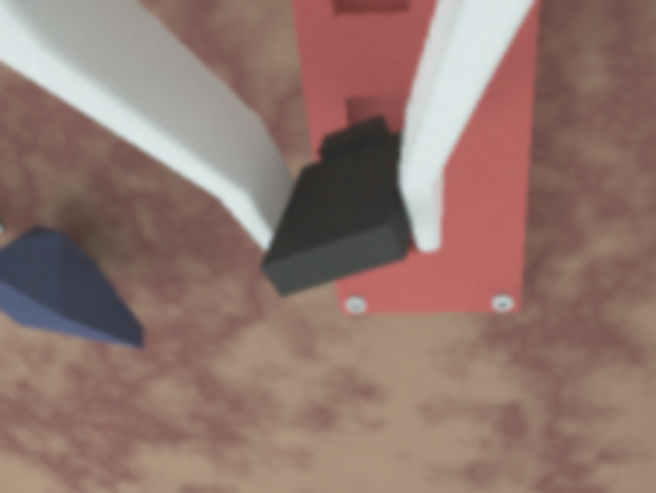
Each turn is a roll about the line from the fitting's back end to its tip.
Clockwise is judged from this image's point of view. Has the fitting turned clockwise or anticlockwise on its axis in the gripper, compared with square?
Anticlockwise

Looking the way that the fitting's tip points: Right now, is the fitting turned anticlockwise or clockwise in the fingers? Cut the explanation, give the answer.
Anticlockwise

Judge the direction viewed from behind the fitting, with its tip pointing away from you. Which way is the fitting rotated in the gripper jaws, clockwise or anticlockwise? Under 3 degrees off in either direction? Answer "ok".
Anticlockwise
